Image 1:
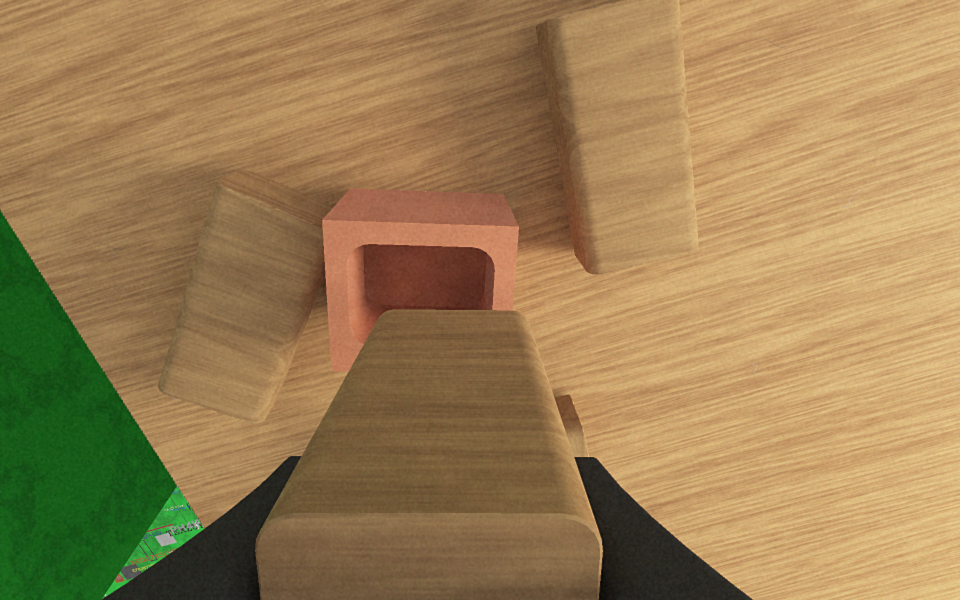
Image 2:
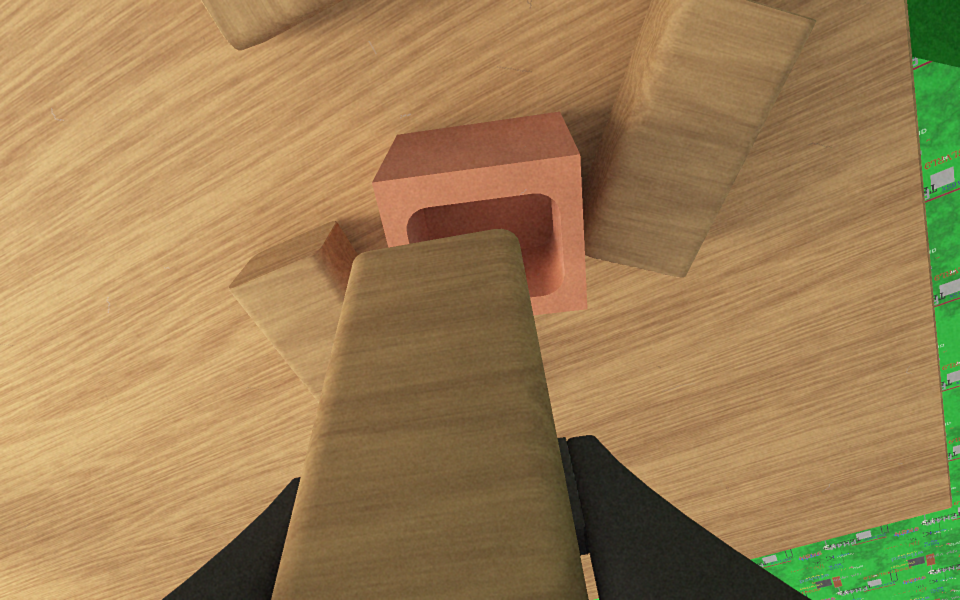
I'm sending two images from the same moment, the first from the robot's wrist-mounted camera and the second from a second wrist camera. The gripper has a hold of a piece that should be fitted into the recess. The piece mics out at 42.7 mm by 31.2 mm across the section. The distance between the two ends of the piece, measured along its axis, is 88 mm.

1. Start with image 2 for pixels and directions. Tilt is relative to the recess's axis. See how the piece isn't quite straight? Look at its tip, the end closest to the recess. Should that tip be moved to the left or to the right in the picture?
Right
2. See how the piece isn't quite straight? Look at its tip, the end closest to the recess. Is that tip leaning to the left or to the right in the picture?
Left
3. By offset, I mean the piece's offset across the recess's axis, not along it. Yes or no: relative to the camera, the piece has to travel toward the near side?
No
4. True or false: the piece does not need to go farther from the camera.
False
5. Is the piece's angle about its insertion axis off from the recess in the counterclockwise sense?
Yes.
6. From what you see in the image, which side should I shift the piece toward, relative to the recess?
The right
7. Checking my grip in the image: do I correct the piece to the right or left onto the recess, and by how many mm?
Right, 11.7 mm
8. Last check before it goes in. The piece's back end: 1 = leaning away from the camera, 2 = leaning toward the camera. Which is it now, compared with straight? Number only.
1
